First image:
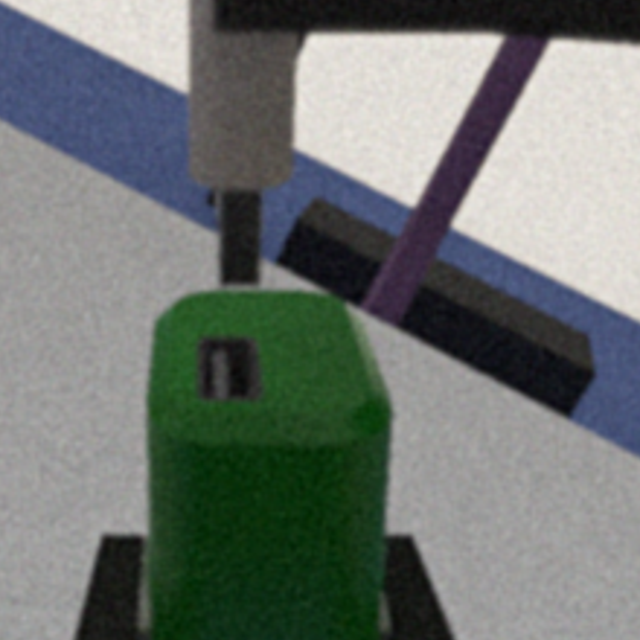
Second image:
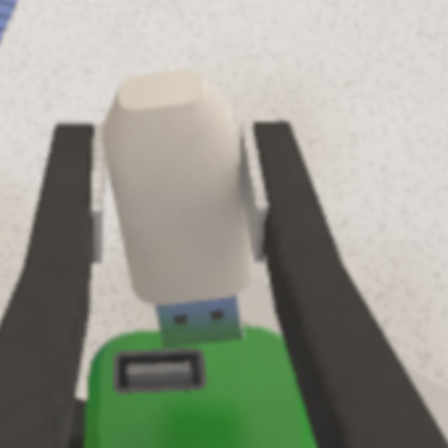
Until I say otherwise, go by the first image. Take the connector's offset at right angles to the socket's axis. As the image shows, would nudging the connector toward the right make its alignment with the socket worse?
Yes

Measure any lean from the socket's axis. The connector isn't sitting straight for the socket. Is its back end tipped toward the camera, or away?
Toward

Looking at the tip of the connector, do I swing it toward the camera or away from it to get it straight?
Toward

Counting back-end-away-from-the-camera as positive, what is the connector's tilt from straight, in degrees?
-5.8 degrees

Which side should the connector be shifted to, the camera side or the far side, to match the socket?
The camera side, 6.8 mm.

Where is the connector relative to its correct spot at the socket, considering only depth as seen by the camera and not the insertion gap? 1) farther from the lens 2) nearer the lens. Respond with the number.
1

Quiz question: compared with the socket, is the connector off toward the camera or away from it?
Away from it
